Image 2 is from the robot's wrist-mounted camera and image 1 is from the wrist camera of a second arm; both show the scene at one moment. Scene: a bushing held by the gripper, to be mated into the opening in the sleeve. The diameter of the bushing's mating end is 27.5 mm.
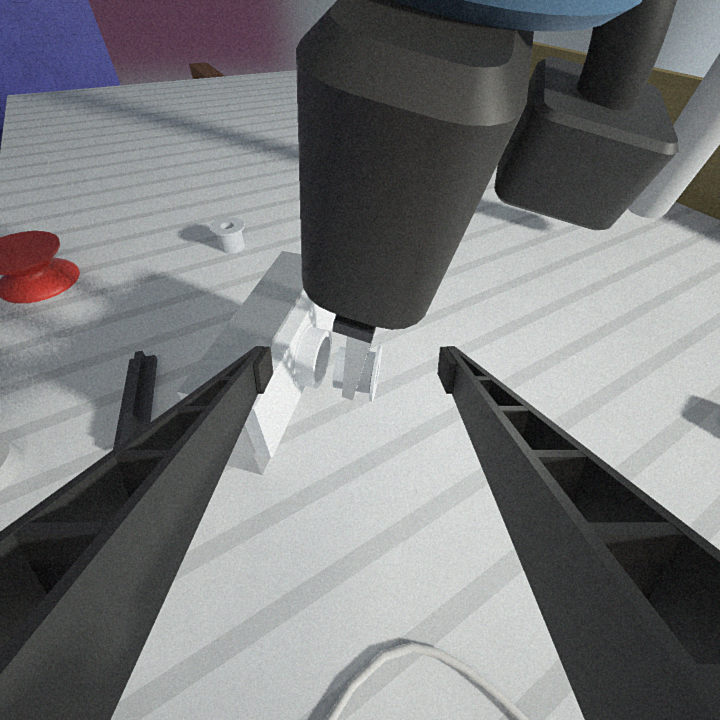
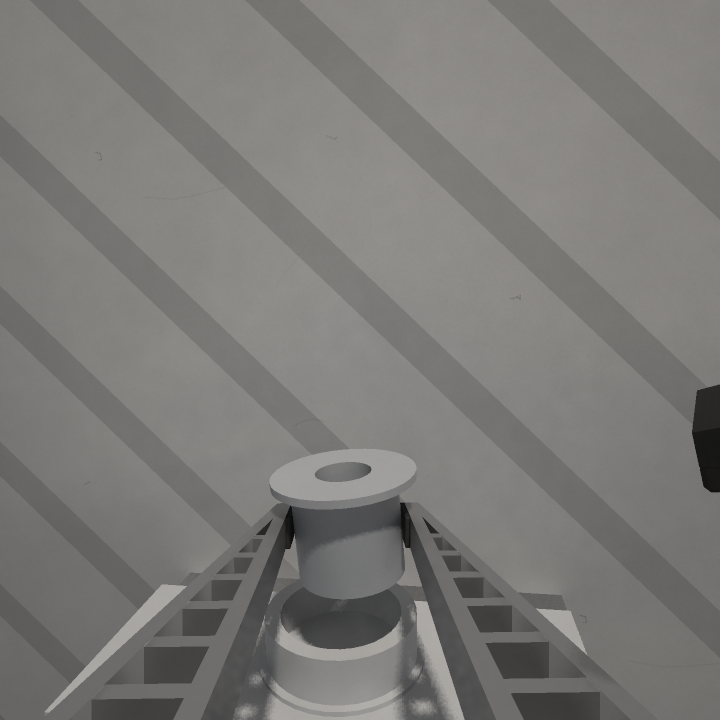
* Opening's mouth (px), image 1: (322, 359)
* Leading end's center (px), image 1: (337, 367)
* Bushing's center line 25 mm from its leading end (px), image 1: (374, 373)
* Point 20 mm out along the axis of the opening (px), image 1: (351, 365)
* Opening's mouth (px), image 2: (341, 609)
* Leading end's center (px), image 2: (352, 569)
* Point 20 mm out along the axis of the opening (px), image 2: (339, 538)
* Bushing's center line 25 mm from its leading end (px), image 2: (343, 477)
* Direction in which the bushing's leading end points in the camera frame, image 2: [0.09, 0.99, 0.14]
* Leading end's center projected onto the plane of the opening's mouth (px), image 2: (353, 609)
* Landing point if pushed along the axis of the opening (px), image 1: (321, 363)
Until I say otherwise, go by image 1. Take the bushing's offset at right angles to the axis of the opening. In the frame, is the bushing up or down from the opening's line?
It's down from the line in the frame.
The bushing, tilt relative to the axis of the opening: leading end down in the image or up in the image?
Down
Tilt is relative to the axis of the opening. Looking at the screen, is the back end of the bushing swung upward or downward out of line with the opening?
upward
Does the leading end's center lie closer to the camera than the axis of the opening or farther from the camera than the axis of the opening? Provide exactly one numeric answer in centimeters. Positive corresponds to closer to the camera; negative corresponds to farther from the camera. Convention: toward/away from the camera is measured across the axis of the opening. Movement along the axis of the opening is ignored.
0.2
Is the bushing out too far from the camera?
No
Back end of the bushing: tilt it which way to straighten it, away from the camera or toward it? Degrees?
Toward the camera, 2°
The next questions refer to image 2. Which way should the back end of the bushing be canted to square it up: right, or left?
It should be canted right.
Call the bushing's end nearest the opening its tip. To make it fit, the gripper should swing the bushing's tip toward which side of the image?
Left
